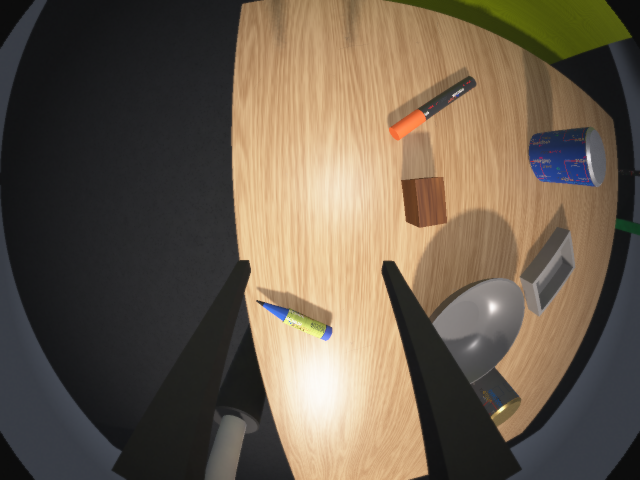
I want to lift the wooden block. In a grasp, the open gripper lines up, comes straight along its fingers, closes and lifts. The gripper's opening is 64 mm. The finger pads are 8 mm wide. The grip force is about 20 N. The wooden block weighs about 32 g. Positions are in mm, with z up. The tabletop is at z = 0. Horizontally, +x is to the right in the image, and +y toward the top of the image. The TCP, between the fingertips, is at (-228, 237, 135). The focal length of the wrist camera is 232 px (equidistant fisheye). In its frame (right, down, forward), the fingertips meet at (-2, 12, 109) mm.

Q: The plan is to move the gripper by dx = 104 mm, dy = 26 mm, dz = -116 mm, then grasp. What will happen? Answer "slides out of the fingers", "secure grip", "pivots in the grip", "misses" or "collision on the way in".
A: secure grip
